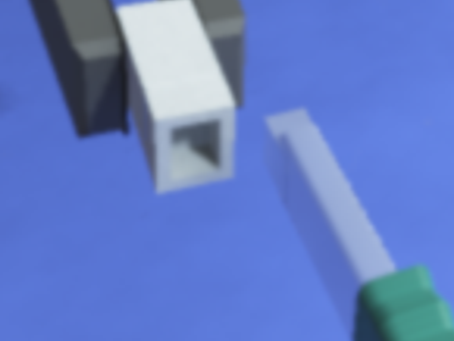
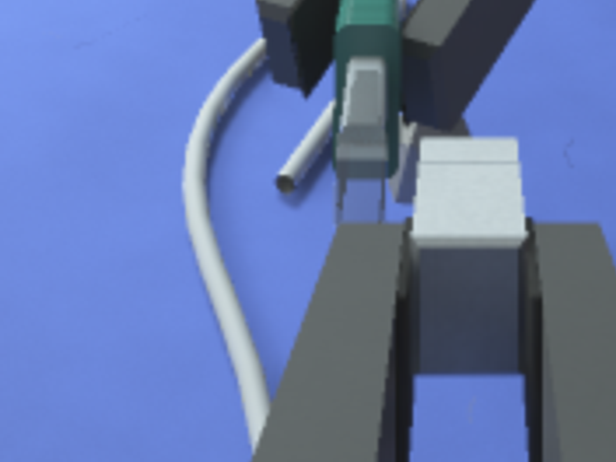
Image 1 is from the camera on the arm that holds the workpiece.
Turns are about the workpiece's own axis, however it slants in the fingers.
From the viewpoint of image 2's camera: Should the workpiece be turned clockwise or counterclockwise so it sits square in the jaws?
clockwise

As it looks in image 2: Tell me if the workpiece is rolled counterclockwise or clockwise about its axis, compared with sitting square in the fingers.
counterclockwise

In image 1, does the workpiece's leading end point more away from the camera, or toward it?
away

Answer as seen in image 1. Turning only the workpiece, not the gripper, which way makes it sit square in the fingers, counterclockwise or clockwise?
counterclockwise

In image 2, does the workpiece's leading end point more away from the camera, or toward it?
toward

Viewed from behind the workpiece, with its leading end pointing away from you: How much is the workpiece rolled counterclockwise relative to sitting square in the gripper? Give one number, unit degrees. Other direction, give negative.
-8
